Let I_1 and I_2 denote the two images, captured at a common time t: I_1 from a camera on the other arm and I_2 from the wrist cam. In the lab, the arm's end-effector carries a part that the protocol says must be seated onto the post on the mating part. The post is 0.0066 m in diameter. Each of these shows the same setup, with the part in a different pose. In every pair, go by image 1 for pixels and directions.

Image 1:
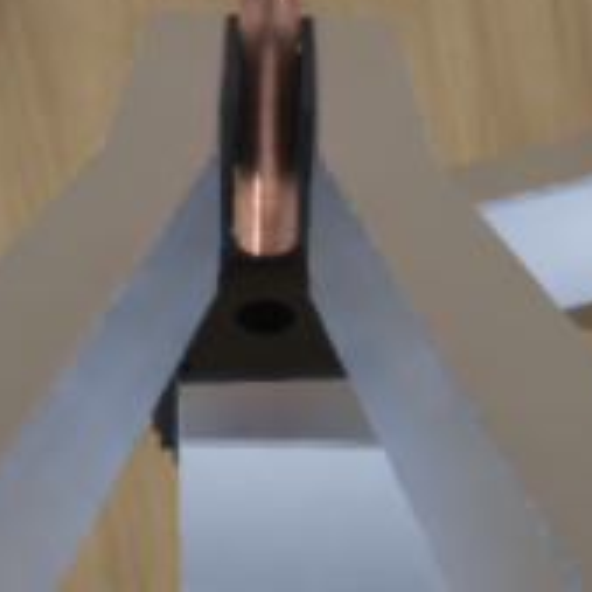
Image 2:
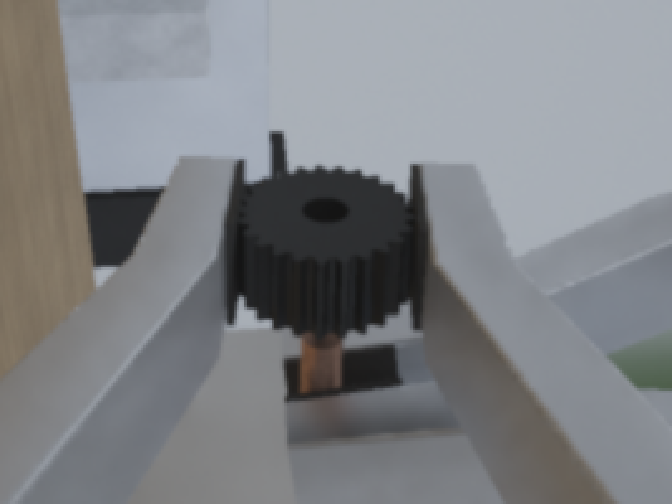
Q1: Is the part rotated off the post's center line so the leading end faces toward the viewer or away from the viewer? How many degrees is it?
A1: 0 deg
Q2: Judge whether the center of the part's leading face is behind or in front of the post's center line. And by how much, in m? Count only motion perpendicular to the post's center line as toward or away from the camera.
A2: 0.0000 m
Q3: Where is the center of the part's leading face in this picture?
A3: (265, 316)
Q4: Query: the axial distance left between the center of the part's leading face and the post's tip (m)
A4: 0.0099

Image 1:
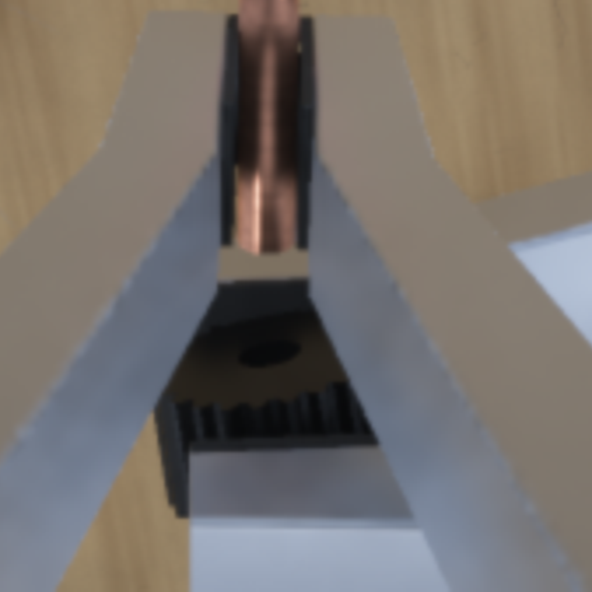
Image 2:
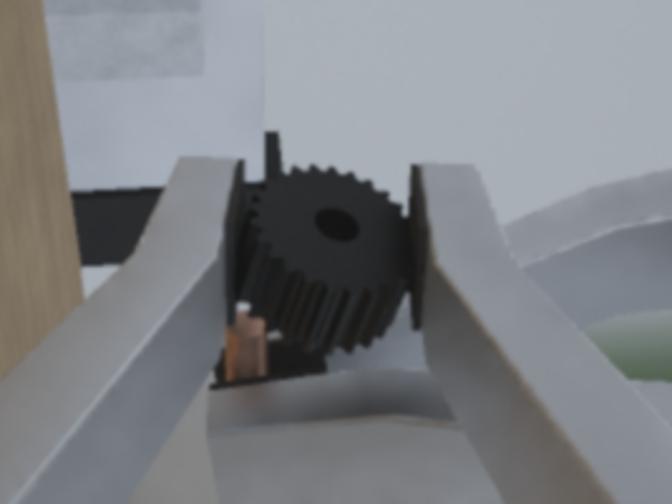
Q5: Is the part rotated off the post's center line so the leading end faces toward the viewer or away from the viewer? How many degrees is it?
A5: 14 deg away
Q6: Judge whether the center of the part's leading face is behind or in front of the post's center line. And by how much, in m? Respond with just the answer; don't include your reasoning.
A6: 0.0105 m in front
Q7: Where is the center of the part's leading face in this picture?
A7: (269, 353)
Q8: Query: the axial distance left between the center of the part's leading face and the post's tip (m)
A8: 0.0075

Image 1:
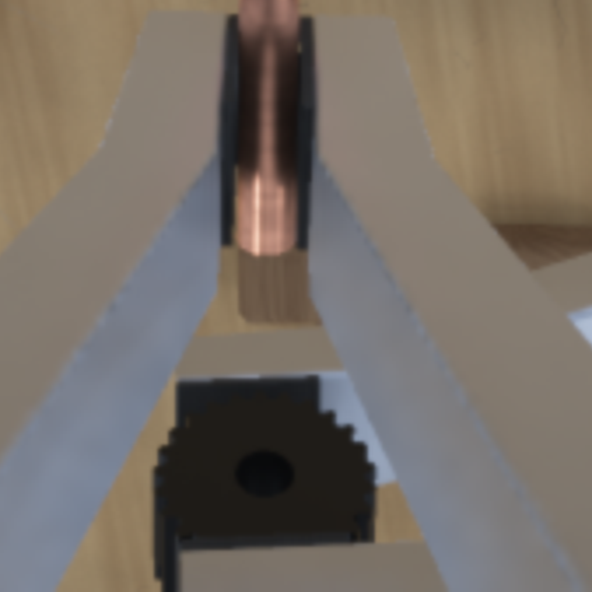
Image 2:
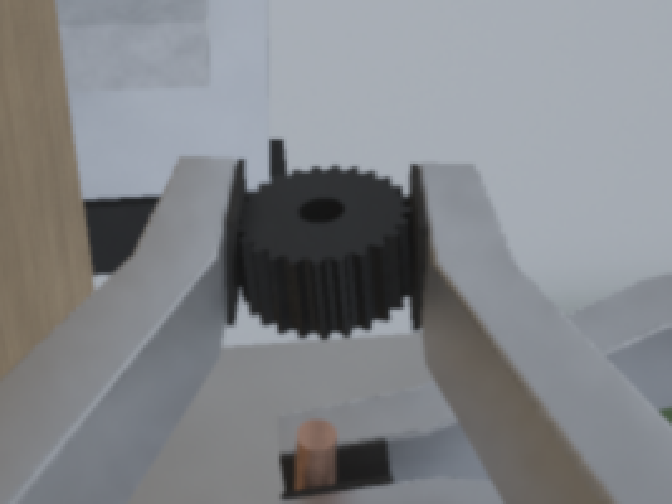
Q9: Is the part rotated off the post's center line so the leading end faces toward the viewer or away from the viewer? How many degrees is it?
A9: 6 deg toward
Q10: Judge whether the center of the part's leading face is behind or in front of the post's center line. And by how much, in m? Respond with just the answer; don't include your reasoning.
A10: 0.0012 m in front
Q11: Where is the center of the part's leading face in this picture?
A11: (264, 473)
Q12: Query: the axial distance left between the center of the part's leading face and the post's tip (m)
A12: 0.0298

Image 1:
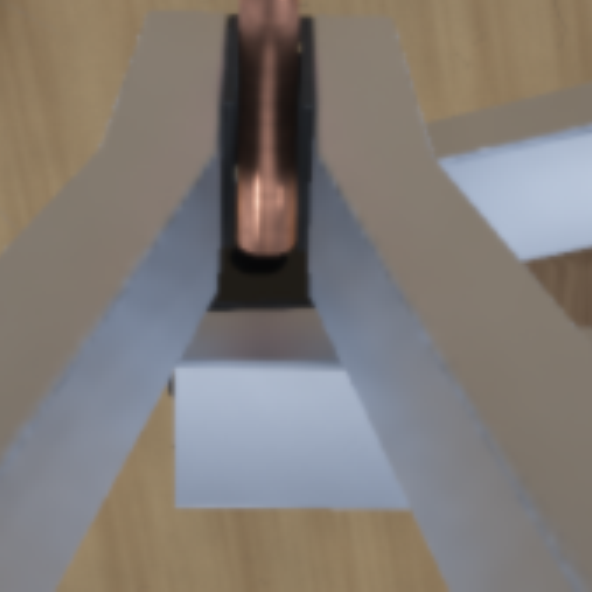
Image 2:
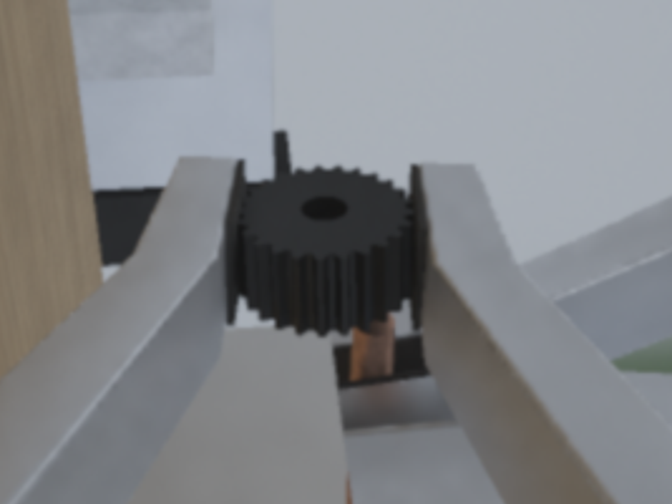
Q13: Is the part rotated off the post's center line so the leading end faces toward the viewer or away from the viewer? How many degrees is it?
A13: 3 deg toward
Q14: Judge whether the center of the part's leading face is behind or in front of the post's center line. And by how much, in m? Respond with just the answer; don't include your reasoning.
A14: 0.0075 m behind
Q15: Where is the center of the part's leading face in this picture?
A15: (258, 258)
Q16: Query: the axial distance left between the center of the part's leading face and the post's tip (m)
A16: 0.0070

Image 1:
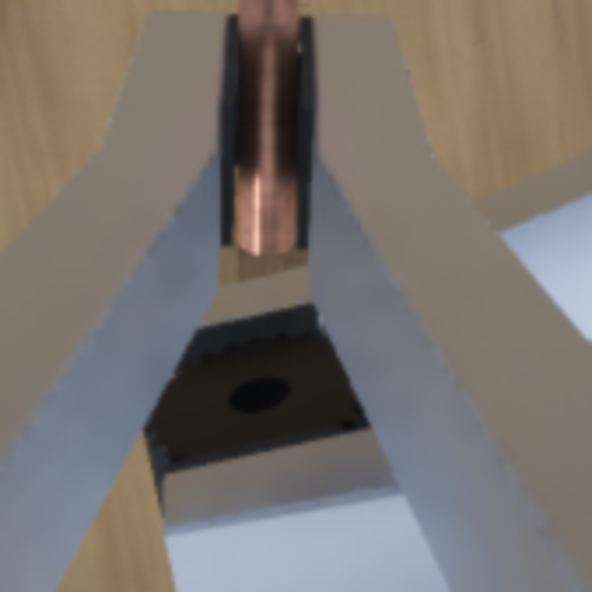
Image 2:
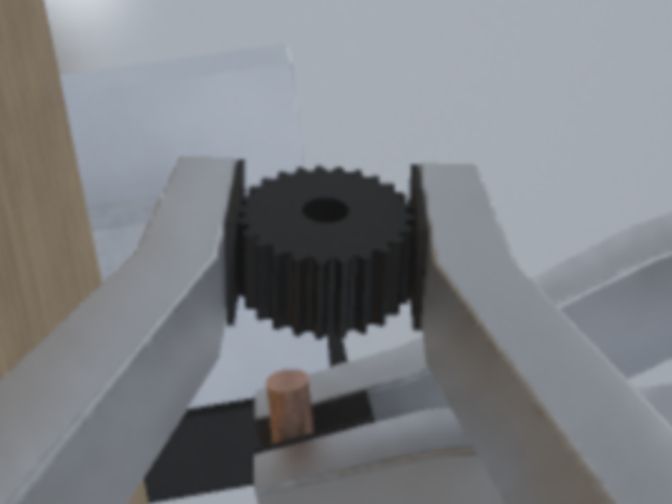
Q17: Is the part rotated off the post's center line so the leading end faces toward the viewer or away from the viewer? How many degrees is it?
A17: 7 deg away
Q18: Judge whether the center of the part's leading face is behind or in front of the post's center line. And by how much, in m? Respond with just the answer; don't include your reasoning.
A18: 0.0073 m in front
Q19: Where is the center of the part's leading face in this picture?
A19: (259, 394)
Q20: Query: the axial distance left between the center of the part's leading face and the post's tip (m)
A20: 0.0149

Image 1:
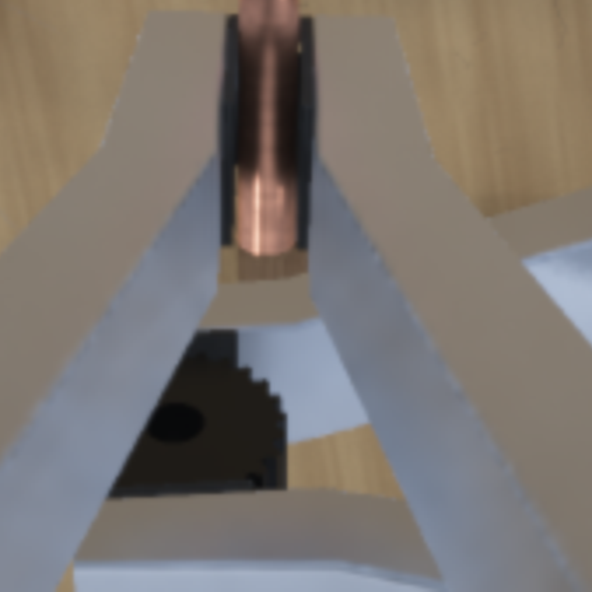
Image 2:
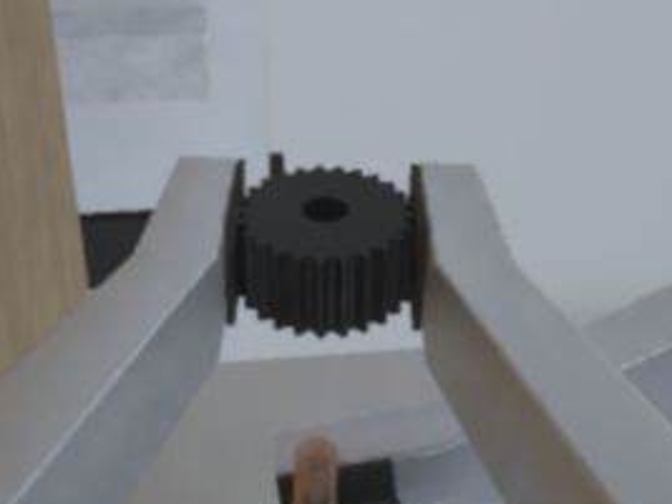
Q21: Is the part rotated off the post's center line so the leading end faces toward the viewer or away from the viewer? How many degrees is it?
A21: 1 deg toward
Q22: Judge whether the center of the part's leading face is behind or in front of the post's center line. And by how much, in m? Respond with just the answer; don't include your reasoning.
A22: 0.0011 m in front
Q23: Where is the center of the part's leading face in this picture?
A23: (174, 422)
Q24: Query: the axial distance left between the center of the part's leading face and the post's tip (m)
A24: 0.0230
